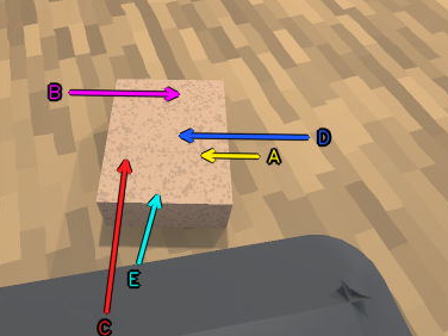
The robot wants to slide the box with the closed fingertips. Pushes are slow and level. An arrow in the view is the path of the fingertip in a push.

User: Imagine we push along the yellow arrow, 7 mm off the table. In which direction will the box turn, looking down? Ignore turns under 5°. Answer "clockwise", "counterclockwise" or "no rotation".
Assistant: no rotation

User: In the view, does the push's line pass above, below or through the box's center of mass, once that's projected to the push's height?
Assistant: Through it

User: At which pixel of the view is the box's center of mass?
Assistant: [168, 148]

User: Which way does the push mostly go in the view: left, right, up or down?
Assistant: left
